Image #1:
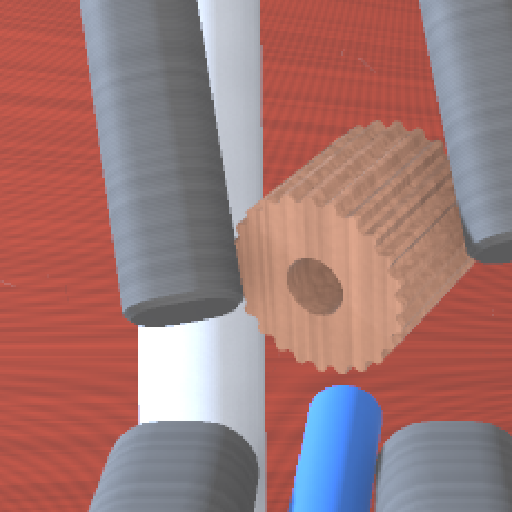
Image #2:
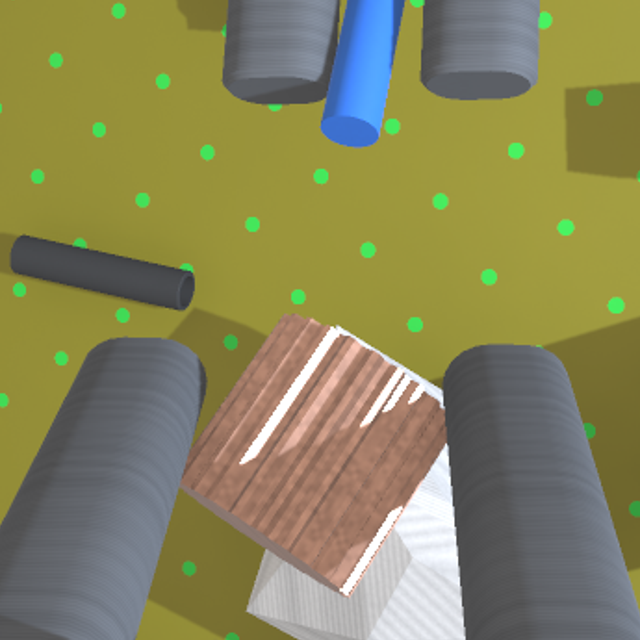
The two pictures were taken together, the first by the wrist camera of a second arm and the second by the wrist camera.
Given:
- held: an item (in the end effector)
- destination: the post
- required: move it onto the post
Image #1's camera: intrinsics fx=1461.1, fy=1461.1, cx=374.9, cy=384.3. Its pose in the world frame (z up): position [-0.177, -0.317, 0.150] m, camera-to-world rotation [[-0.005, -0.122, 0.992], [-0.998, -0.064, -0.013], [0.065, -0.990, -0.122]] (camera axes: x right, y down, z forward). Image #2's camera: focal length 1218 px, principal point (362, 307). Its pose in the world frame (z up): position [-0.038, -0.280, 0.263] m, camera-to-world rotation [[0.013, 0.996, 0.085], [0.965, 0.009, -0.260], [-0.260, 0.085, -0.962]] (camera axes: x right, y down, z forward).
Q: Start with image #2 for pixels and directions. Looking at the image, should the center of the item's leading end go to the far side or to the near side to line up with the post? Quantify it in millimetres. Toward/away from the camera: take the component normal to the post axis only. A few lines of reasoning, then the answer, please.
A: Image #2: leading end at (367, 374), post at (349, 131)
Image #1: leading end at (314, 287), post at (345, 415)
Let g be the gap along the axis, d the offset away from image #2's camera, and s the offset to the right in image #2
s ≈ 6.8 mm
In image #2 it looks 24.2 mm out along the axis: 0.87 g + 0.5 d - 0.01 s = 24.2
In image #1 it looks 12.9 mm out along the axis: 0.6 g - 0.73 d - 0.32 s = 12.9
Solving: g = 27.0 mm, d = 1.5 mm
Answer: Near side, 1.5 mm
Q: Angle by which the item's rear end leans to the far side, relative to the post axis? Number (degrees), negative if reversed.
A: 7
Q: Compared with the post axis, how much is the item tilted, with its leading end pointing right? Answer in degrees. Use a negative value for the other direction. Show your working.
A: Leading end at (367, 374)
20 mm back along its center line: (260, 536)
If it were straight, that would be at (332, 563)
The difference has a component of 76.6 px left
At about 10.06 px/mm, that's 76.6 / 10.06 = 7.6 mm
Its rear end leans asin(7.6 / 20) = 22° that way, so its leading end points right
Answer: 22
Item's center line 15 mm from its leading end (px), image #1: (380, 226)
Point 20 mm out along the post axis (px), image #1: (365, 297)
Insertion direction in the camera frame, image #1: [-0.09, 0.58, -0.81]
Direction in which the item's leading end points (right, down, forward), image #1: [-0.47, 0.51, -0.72]
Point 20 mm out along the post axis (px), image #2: (316, 294)
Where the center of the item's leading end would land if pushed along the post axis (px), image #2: (408, 150)
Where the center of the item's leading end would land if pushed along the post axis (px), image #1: (279, 441)
